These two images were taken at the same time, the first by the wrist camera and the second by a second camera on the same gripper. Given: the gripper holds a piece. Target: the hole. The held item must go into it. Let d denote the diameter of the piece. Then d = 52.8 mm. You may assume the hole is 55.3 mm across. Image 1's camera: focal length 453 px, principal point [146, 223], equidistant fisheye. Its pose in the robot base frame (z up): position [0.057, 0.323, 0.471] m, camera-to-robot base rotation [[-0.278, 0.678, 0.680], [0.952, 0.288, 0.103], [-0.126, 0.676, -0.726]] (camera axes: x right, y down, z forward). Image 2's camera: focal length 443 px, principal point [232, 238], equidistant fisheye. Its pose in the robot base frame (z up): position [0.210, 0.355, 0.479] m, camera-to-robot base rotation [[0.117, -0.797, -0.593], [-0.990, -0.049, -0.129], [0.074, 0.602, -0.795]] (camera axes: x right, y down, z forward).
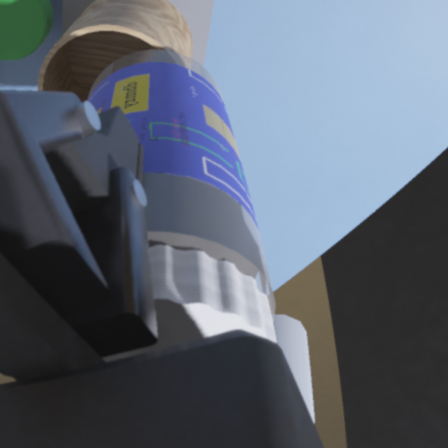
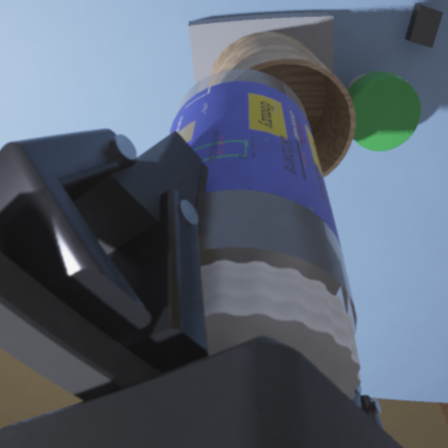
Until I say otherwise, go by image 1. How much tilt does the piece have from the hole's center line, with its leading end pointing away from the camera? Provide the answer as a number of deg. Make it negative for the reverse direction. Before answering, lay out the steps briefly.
If it were straight, the piece would be seen about 29° from end-on
It's seen about 26° from end-on
Its back end leans 29 - 26 = 3° closer to the camera, so its leading end points farther from the camera
Answer: 3
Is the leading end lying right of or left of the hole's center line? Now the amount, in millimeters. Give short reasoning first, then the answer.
Leading end at [155, 112], hole at [110, 97]
Gap along the axis ≈ 2.9 mm
Pushed straight in, it lands at [156, 109]
Its miss has a component of 47.6 px right
Scale that way ≈ 2.57 px/mm
Offset = 47.6 / 2.57 = 18.5 mm
Answer: Right, 18.5 mm
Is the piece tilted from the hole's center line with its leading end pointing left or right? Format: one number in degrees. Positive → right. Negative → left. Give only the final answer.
-5
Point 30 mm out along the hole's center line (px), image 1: [93, 137]
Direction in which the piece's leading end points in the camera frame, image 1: [0.02, -0.65, 0.76]
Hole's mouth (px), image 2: [285, 129]
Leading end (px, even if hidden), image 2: [240, 130]
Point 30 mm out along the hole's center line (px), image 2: [300, 163]
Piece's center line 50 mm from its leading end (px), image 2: [239, 205]
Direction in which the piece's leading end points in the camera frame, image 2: [0.02, -0.65, 0.76]
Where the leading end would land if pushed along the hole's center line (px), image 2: [240, 127]
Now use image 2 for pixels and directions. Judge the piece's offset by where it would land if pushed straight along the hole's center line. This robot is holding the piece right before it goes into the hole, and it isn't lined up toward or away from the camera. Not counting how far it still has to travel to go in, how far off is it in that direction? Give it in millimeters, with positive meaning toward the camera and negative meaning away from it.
+7.2 mm
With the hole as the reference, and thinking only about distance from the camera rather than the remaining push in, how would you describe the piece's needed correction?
Further from the camera
